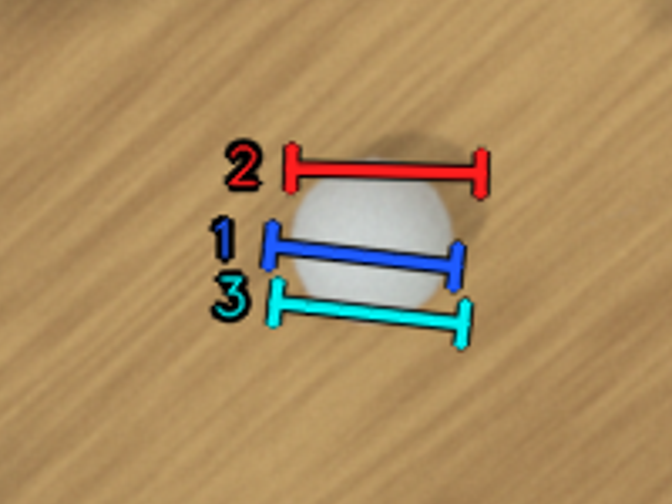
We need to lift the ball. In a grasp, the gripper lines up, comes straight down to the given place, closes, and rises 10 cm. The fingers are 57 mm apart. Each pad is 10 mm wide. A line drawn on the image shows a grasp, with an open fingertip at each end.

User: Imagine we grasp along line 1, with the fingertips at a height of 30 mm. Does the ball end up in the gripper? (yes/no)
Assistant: yes
